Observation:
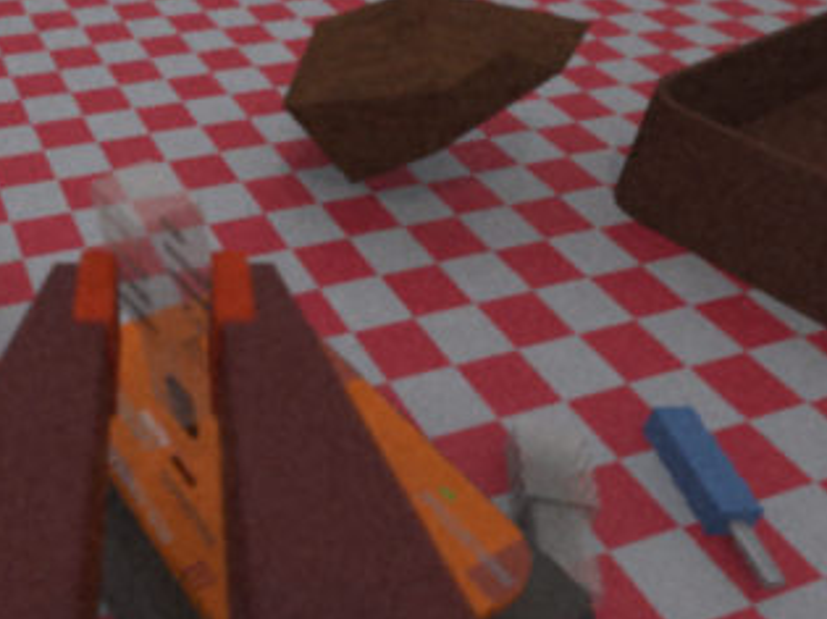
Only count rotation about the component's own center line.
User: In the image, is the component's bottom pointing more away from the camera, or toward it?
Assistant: Away
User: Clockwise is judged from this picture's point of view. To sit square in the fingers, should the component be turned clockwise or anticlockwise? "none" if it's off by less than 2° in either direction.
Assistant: Clockwise
